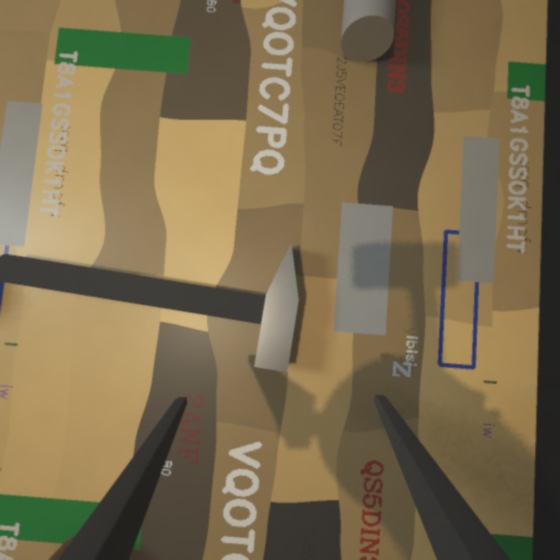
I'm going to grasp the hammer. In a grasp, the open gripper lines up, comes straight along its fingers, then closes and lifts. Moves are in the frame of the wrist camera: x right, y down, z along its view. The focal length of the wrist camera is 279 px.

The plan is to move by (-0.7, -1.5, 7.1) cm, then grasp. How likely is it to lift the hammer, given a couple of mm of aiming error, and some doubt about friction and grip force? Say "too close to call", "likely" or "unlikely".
likely

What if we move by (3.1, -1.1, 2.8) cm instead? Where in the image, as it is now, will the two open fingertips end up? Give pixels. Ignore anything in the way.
(260, 357) and (413, 355)

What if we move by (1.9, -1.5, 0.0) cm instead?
(229, 366) and (416, 364)

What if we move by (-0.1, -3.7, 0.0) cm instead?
(183, 316) and (370, 314)

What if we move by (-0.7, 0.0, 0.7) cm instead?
(176, 393) and (353, 391)

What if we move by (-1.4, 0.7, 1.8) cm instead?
(171, 397) and (335, 395)

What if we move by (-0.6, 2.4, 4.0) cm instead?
(199, 411) and (340, 410)

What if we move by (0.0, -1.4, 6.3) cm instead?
(218, 338) and (342, 337)

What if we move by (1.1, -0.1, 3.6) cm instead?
(227, 370) and (371, 368)
